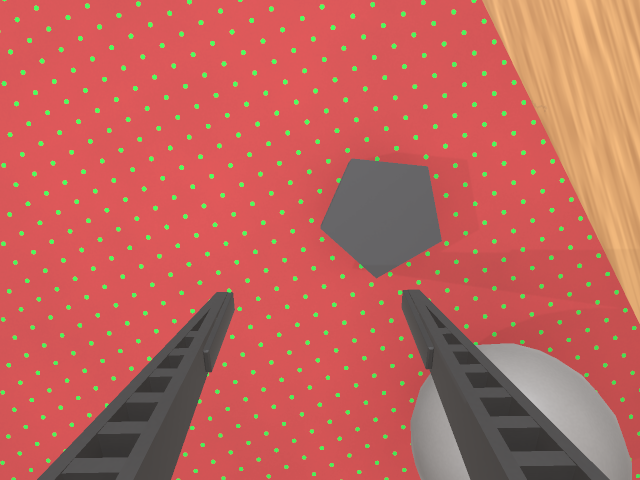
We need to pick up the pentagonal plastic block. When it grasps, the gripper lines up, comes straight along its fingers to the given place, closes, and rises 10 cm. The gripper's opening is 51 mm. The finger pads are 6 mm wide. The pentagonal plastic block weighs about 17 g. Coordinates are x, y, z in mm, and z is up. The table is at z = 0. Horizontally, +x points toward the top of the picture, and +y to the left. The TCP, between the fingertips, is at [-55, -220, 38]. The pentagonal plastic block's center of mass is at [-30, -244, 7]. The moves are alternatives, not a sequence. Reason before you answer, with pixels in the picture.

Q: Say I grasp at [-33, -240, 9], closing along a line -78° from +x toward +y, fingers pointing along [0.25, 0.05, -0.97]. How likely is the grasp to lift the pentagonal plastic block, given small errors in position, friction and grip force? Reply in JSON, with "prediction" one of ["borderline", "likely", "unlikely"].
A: Open fingertips: [302, 235] and [437, 207]
Their height above the table: 9 mm
Way in: clear.
The fingers overlap it by 7 mm from their tips.
Width at the pads: 41 mm
Once gripped, the pads press on it head-on.
Weight: about 17 g
Center of mass: [380, 214]
The pads can hold that.
Answer: {"prediction": "likely"}

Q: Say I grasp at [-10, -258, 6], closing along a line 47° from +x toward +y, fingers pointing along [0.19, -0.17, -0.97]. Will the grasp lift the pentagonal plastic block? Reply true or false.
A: Open fingertips: [369, 113] and [467, 207]
Their height above the table: 6 mm
Way in: clear.
The fingers overlap it by 10 mm from their tips.
They meet a corner or a slope.
That's too steep for friction to hold.
Answer: false
